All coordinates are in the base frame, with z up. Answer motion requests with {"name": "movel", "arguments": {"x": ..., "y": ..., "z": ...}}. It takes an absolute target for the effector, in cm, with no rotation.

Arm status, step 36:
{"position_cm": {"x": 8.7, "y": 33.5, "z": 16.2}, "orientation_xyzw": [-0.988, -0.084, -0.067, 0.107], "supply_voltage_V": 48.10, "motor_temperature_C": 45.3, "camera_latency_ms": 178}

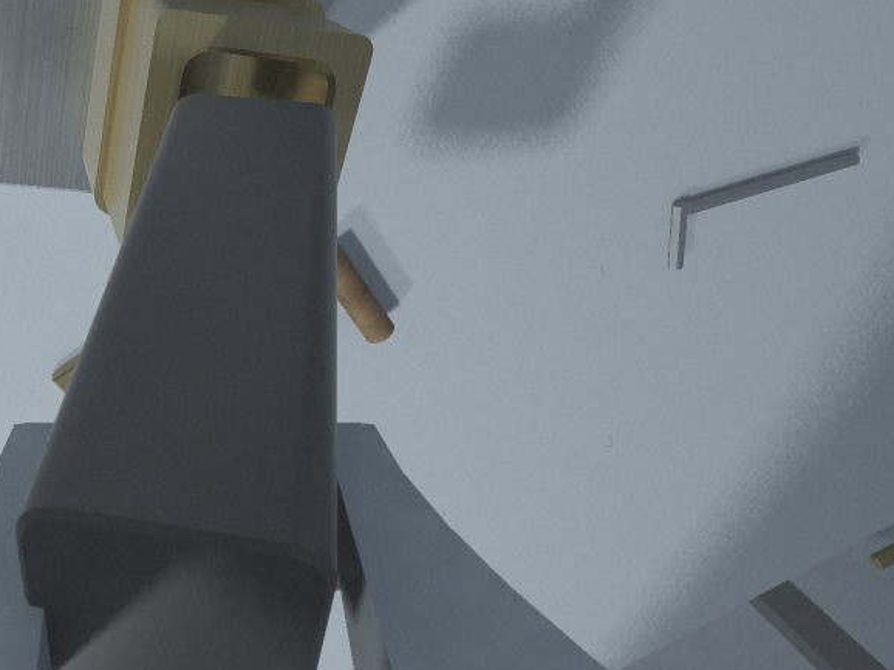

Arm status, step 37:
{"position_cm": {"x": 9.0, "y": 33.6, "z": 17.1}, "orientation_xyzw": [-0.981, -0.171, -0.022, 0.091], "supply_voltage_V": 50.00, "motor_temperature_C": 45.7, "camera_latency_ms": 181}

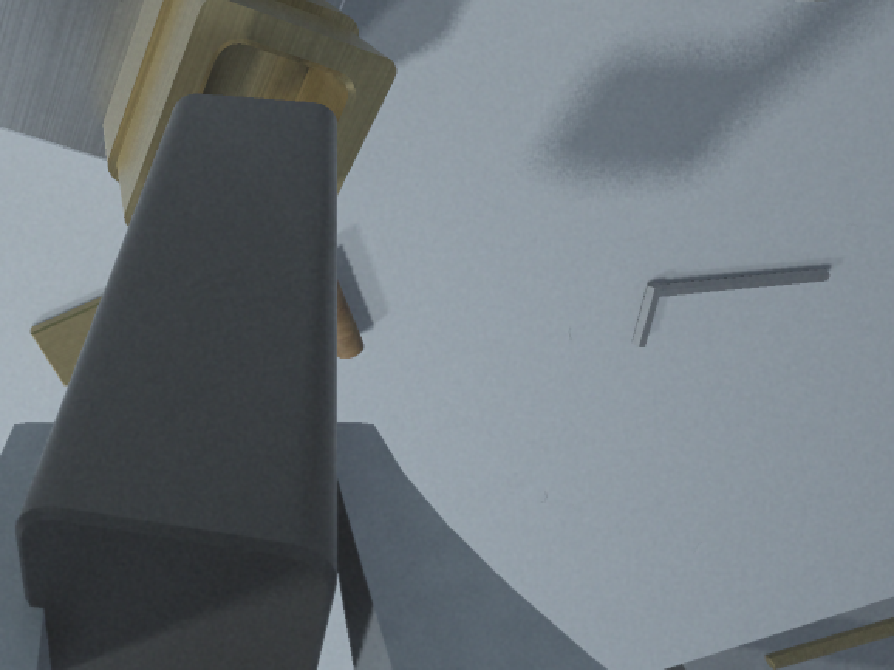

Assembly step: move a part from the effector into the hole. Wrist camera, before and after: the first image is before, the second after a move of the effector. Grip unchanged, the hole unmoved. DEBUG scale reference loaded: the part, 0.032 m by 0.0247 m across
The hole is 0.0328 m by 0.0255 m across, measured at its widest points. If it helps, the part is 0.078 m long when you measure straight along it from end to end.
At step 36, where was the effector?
{"x": 8.7, "y": 33.5, "z": 16.2}
